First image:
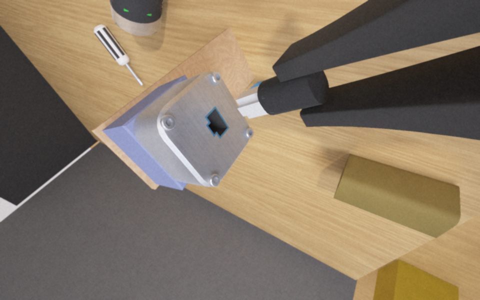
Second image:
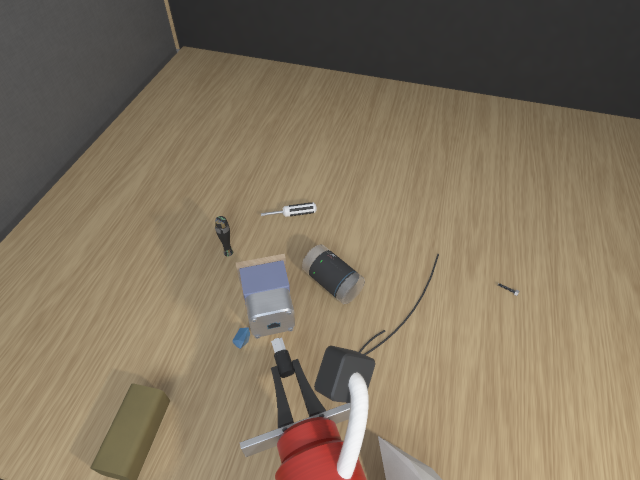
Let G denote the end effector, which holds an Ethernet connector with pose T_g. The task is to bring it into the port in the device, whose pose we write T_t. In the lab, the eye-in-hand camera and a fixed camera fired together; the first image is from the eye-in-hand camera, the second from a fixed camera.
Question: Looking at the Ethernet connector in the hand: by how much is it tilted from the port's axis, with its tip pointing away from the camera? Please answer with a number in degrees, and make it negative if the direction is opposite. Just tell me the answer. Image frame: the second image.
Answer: 2
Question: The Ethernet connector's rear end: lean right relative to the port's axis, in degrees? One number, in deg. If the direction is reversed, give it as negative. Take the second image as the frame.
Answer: 6
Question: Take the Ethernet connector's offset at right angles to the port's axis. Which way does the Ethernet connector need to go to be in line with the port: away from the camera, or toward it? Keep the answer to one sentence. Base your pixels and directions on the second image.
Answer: It needs to go toward the camera.
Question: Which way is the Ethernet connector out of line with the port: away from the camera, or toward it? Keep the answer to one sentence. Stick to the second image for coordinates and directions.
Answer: It is out of line away from the camera.
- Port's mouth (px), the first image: (217, 122)
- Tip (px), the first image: (245, 105)
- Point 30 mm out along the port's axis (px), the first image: (266, 116)
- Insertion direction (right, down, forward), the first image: [-0.71, 0.01, 0.70]
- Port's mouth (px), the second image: (273, 325)
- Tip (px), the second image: (276, 340)
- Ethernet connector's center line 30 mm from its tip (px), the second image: (285, 366)
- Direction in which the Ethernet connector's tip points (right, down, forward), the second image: [-0.34, -0.72, 0.61]
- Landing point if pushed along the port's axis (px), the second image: (274, 331)
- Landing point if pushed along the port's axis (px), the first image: (229, 108)
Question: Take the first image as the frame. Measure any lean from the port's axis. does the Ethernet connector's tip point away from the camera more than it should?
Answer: yes
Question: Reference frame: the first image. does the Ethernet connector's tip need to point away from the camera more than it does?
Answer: no
